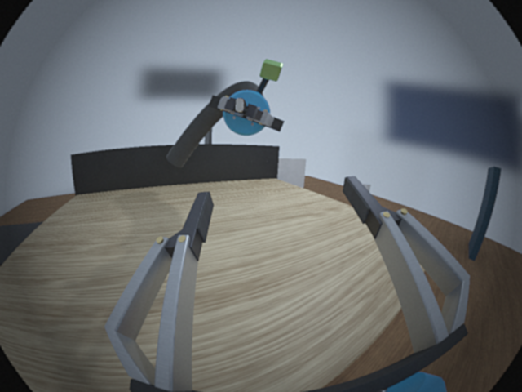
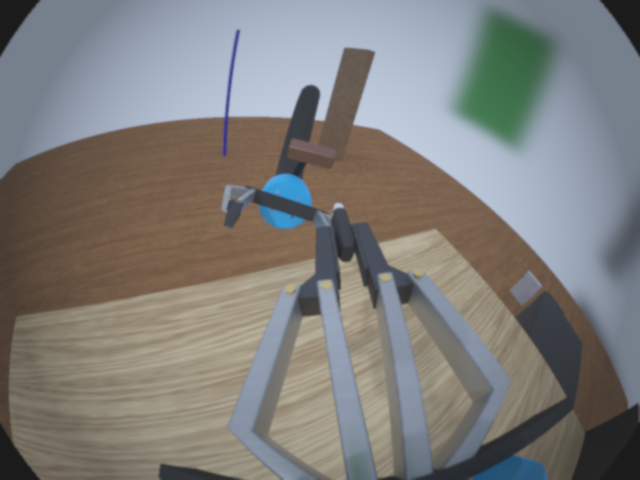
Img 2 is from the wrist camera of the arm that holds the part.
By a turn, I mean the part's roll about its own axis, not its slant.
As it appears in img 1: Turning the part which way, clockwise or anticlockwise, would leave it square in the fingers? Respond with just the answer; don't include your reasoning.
clockwise
